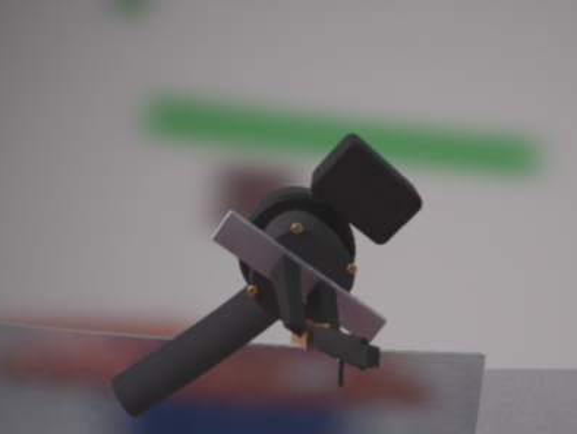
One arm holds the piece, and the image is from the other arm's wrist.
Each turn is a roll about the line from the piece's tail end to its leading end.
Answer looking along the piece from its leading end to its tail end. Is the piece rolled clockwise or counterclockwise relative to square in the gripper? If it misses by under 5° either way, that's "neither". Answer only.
counterclockwise
